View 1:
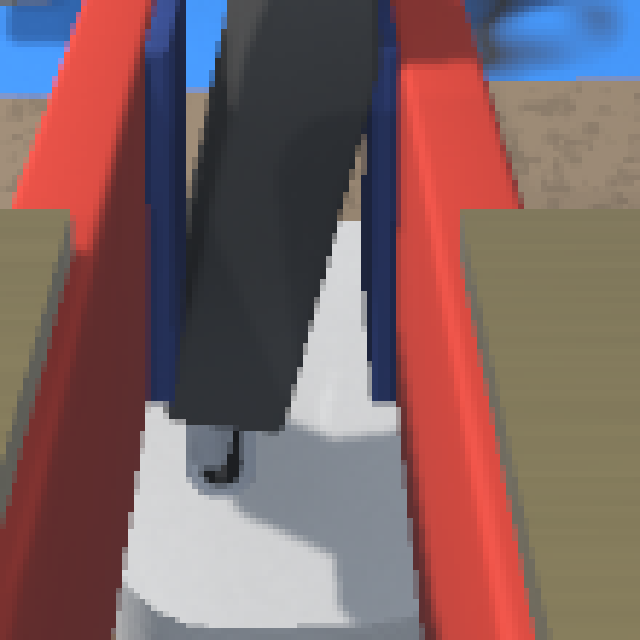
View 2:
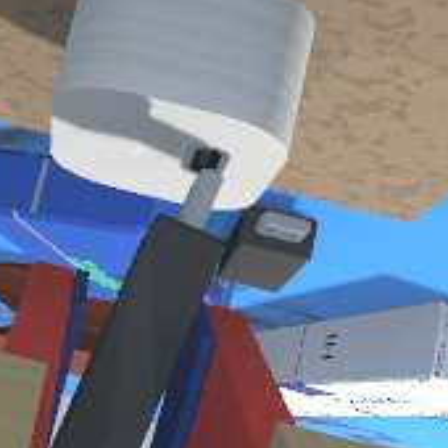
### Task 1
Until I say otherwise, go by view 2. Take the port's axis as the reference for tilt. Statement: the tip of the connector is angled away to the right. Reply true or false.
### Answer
true
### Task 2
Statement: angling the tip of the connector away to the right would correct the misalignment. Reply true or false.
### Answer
false
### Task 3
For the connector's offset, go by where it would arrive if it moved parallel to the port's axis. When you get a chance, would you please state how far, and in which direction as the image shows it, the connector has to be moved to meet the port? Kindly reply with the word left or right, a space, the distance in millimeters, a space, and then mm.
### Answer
left 0.7 mm
